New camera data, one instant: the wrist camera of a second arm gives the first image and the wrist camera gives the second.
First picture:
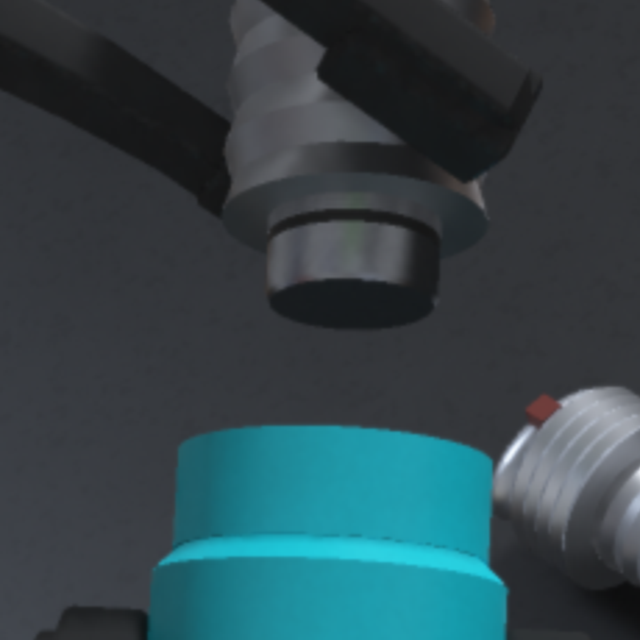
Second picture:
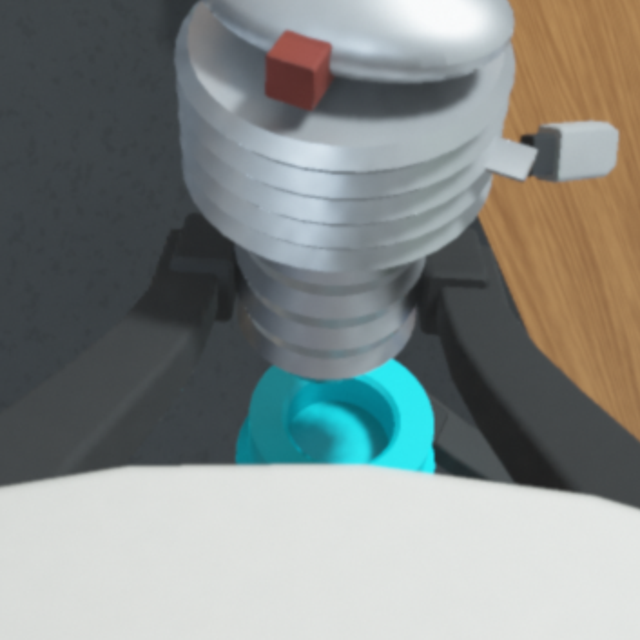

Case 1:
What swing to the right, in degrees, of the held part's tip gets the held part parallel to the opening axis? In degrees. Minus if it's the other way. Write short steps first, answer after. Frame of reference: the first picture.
Tip at (351, 305)
10 mm back along its center line: (356, 181)
If it were straight, that would be at (357, 180)
The difference has a component of 1.8 px to the left
At about 12.69 px/mm, that's 1.8 / 12.69 = 0.1 mm
Its back end leans asin(0.1 / 10) = 1° that way, so its tip points to the right
=> -1
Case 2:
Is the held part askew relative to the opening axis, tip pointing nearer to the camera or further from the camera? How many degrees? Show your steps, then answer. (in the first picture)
Tip at (351, 305)
10 mm back along its center line: (356, 181)
If it were straight, that would be at (357, 180)
The difference has a component of 1.5 px further from the camera
At about 4.45 px/mm, that's 1.5 / 4.45 = 0.3 mm
Its back end leans asin(0.3 / 10) = 2° that way, so its tip points nearer to the camera
=> 2 degrees nearer
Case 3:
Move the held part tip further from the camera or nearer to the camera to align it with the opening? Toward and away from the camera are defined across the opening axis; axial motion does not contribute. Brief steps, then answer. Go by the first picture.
The first picture: tip at (351, 305), opening at (335, 459)
The second picture: tip at (323, 340), opening at (341, 417)
Let g be the gap along the axis, d the offset away from the first picture's camera, and s the offset to the right in the first picture
s ≈ 0.6 mm
In the first picture it looks 12.0 mm out along the axis: 0.98 g - 0.19 d = 12.0
In the second picture it looks -3.7 mm across the axis (right is positive): -0.96 d + 0.28 s = -3.7
Solving: g = 13.0 mm, d = 4.0 mm
=> nearer
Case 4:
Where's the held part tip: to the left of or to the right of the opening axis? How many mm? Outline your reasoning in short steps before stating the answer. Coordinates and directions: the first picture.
Tip at (351, 305), opening at (335, 459)
Gap along the axis ≈ 13.1 mm
Pushed straight in, it lands at (342, 470)
Its miss has a component of 8.1 px to the right
Scale that way ≈ 12.99 px/mm
Offset = 8.1 / 12.99 = 0.6 mm
=> 0.6 mm right
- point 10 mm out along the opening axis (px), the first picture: (342, 329)
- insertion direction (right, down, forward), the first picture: [-0.05, 1.00, -0.05]
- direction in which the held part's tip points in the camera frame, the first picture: [-0.04, 1.00, -0.08]
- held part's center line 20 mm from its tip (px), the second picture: (331, 227)
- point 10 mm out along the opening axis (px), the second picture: (349, 371)
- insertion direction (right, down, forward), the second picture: [-0.04, 0.62, 0.78]
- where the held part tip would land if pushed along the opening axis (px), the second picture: (315, 401)
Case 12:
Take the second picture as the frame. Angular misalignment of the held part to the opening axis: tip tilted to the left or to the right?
right
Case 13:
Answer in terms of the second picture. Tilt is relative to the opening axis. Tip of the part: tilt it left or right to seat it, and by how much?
Left by 2°
